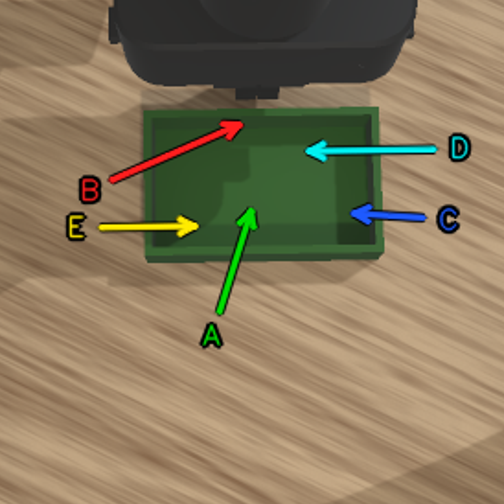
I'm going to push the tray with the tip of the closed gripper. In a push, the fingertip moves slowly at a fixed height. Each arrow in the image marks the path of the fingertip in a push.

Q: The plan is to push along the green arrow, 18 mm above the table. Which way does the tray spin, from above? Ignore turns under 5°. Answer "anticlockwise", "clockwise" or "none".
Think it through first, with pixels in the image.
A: The push goes from (219, 312) to (251, 211).
In the image, it goes mostly up.
The center of mass is at (261, 187). Projected to the push's height, it's at (262, 183).
The push's line passes through the center of mass.
Pushing up, through the center of mass, slides it with almost no turn.
Answer: none
